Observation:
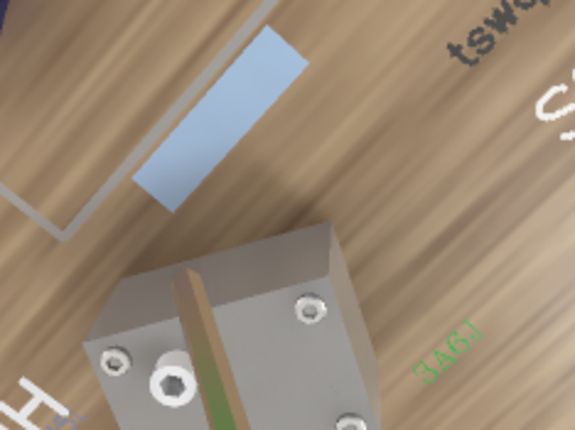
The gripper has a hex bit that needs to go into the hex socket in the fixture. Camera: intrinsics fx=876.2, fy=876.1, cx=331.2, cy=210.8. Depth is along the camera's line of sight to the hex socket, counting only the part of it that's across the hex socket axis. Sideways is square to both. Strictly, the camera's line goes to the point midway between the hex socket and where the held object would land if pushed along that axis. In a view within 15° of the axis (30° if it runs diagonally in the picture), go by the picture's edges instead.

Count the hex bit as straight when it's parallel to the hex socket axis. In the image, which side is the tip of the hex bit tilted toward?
Left
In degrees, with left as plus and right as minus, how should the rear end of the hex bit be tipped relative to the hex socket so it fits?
+21.8°
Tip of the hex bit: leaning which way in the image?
Left
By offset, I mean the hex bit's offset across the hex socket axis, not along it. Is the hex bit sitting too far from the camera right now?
No
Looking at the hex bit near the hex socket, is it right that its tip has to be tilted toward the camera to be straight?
No
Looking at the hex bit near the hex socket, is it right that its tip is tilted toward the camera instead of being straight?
Yes
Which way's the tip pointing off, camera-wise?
Toward the camera.
